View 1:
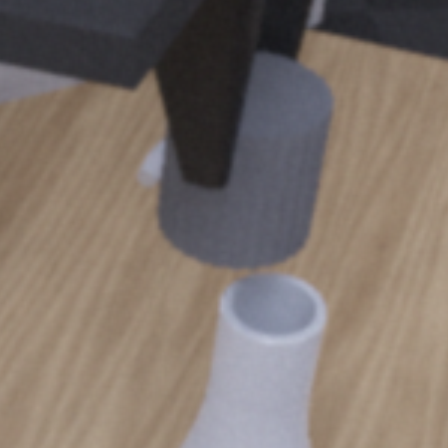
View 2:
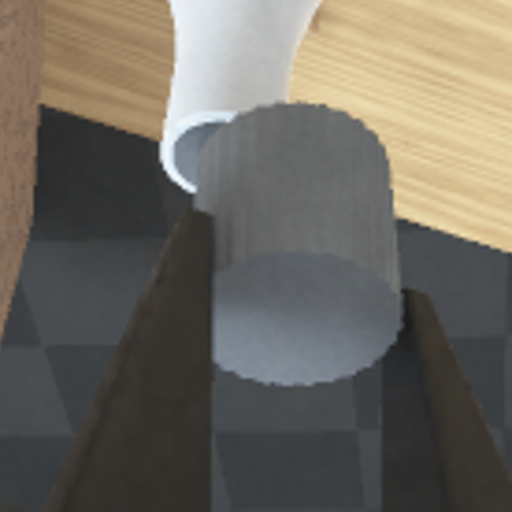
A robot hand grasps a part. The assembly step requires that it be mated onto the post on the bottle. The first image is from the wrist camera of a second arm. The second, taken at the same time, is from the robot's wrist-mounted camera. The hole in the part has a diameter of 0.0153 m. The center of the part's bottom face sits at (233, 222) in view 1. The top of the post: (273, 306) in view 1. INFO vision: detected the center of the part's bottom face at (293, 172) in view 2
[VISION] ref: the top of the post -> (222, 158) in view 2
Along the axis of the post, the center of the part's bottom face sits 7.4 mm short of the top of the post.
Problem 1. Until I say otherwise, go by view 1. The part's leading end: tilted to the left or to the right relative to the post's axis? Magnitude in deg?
0°
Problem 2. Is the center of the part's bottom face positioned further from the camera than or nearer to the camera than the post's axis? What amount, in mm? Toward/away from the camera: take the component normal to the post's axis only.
Further, 7.2 mm
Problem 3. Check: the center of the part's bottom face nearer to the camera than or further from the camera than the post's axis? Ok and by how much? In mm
Further, 7.2 mm
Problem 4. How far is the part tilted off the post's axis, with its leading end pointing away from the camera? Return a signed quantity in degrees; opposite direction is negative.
-3
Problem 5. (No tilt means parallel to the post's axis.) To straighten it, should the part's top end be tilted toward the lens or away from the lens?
Toward the lens, 3 degrees.
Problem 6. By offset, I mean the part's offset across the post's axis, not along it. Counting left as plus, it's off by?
7.2 mm
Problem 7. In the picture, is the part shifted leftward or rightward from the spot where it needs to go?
It's shifted leftward.
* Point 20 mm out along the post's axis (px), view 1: (294, 188)
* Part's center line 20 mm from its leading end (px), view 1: (252, 94)
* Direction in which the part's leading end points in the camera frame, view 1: [-0.04, 0.71, 0.71]
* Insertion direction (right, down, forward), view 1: [-0.03, 0.67, 0.74]
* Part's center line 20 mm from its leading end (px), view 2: (295, 319)
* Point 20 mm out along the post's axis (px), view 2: (205, 292)
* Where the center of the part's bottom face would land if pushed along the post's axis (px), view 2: (296, 126)
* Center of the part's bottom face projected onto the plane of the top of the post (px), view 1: (227, 264)
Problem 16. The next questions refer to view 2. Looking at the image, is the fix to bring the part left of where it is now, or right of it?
The fix is to bring it left.
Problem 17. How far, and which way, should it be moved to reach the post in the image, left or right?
8.0 mm left
